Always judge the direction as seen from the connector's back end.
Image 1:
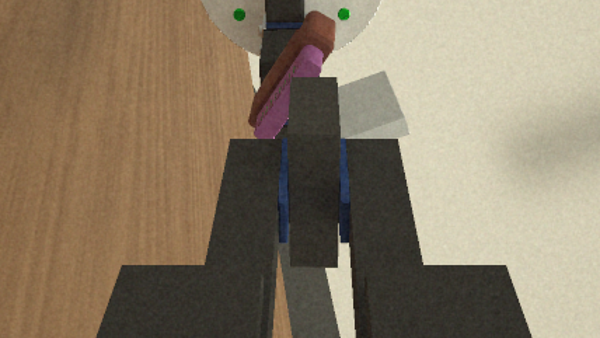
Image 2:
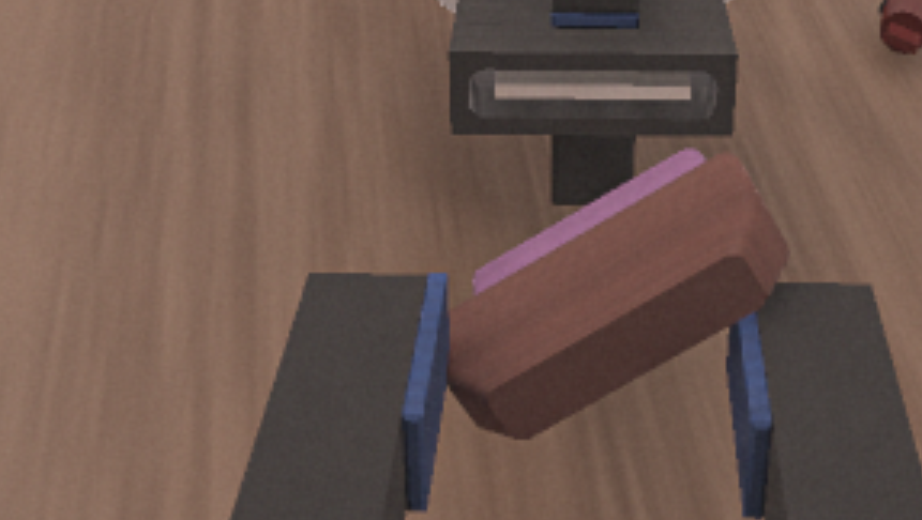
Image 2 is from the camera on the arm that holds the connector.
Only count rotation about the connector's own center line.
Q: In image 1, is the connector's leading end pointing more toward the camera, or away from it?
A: toward
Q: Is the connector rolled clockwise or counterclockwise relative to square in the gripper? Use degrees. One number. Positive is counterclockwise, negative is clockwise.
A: +31.3
